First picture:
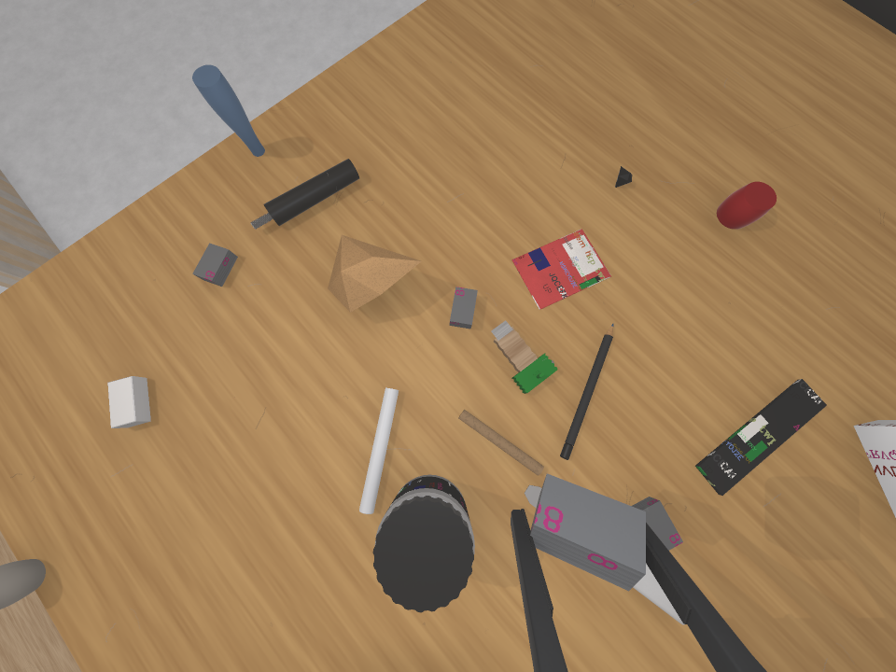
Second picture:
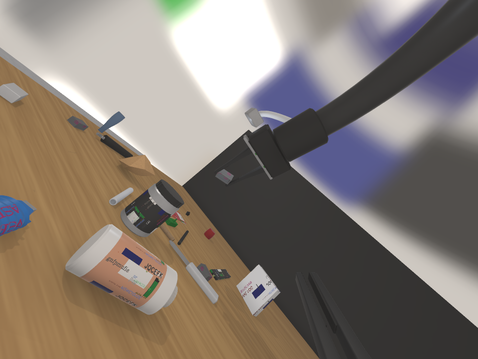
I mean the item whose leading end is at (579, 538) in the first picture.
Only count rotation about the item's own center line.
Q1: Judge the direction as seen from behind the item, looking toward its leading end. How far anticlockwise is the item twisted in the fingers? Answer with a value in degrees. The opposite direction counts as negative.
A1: -25
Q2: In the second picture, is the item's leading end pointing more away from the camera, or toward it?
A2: toward
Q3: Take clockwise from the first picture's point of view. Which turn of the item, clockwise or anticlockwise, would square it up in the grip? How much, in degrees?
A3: anticlockwise, 25°
